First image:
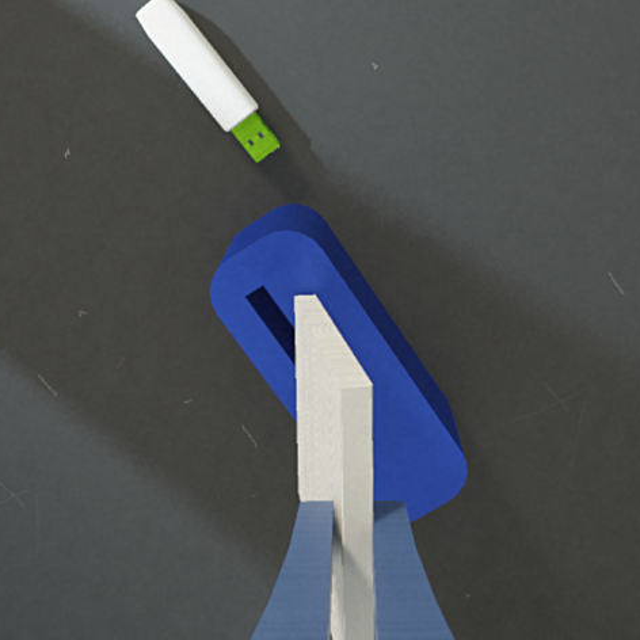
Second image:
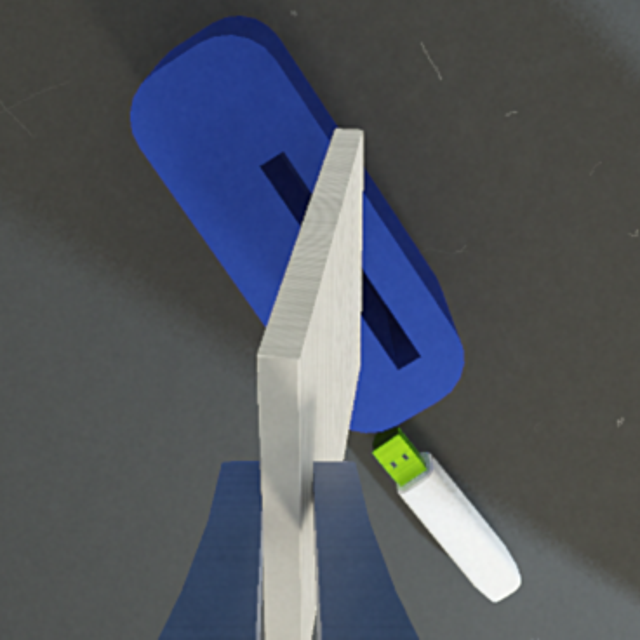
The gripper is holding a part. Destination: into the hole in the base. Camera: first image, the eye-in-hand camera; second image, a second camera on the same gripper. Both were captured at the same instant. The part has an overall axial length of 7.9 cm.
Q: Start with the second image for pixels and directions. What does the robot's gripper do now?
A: Tilt the part's back end 10° to the right and 7° nearer to the camera, pivoting on its leading end. Twist it 33° anticlockwise, as seen from its back end. Move the part 1.6 mm to the left and 4.4 mm further from the camera. Then push it straight in.
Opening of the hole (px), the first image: x=311, y=370
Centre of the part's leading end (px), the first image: x=306, y=394
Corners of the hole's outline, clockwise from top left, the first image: x=244, y=296, x=263, y=284, x=374, y=439, x=356, y=450
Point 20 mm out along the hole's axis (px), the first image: x=307, y=403
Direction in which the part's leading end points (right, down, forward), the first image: [-0.17, -0.11, 0.98]
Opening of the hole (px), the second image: x=342, y=263
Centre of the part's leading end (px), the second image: x=348, y=251
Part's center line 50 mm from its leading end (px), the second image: x=313, y=398
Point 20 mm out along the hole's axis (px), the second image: x=346, y=300
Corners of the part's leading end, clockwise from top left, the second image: x=335, y=128, x=363, y=129, x=359, y=365, x=334, y=362
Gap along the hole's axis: 5.5 mm
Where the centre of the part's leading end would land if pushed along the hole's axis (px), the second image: x=347, y=242
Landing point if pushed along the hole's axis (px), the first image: x=307, y=385
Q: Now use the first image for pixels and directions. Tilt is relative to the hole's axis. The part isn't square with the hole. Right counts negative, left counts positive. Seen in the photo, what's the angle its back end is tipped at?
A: -8°
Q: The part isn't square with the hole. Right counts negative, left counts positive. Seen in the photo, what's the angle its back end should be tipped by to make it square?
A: 8°
